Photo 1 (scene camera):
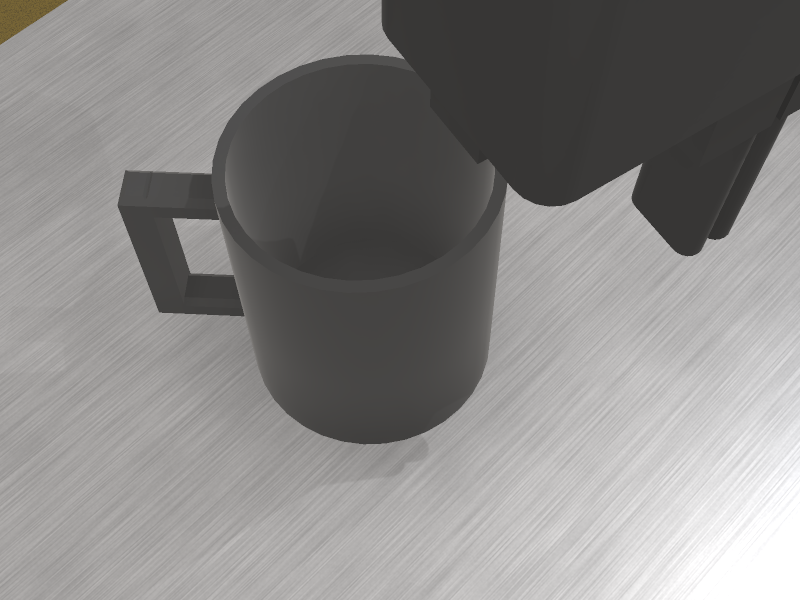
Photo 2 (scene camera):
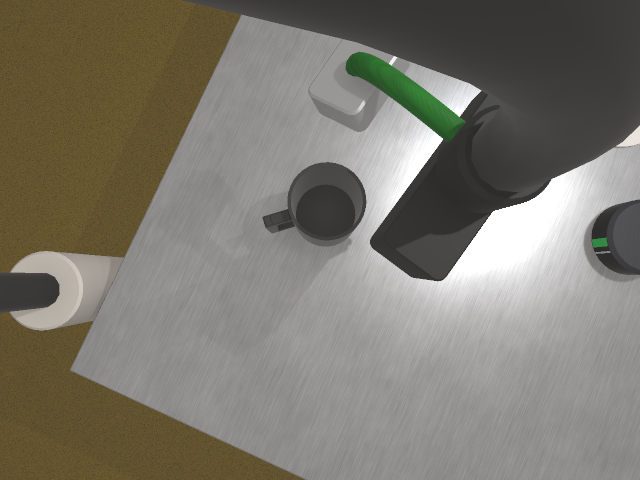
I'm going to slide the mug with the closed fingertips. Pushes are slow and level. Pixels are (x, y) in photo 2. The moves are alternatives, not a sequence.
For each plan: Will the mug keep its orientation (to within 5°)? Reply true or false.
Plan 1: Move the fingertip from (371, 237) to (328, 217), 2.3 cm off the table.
true
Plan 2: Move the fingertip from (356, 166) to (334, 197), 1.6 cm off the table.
true
